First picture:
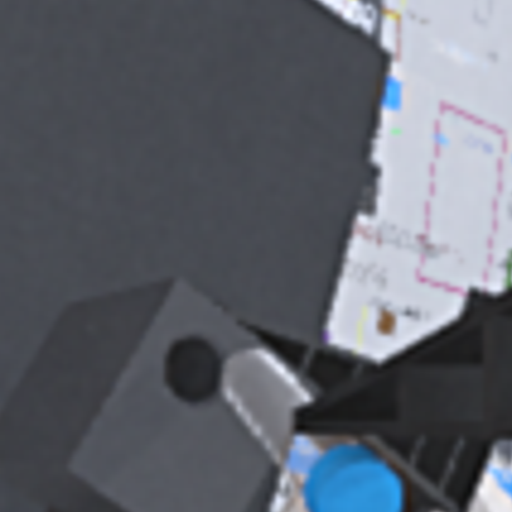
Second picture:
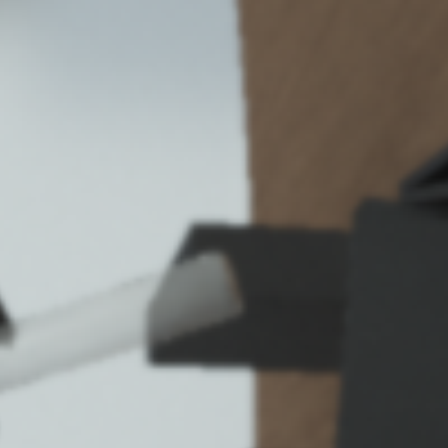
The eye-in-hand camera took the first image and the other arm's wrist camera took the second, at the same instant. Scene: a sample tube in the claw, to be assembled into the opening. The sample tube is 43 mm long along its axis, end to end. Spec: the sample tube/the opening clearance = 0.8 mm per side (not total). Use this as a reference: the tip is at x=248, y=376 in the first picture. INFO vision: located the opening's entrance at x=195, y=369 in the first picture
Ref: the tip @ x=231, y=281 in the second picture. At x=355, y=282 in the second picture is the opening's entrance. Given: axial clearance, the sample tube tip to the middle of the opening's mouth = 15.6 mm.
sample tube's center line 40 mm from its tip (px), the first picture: x=350, y=494
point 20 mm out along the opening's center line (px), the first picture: x=260, y=364
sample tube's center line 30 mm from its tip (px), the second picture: x=17, y=353
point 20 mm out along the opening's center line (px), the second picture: x=199, y=270
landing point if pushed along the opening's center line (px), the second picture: x=354, y=291
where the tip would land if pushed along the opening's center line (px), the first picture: x=198, y=379

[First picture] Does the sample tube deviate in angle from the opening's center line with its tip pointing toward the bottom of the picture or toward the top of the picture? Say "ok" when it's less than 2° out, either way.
up

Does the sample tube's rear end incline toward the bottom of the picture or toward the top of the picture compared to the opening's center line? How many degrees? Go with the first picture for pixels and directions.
down, 19°

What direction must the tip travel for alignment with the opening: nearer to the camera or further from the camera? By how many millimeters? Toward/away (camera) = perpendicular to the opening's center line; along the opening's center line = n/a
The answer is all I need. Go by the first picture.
nearer, 0.4 mm

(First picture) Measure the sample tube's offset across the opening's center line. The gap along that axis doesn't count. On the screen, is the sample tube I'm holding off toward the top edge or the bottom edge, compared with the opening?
bottom

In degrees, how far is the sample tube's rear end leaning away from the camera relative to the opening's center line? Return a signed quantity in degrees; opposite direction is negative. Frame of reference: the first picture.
-12
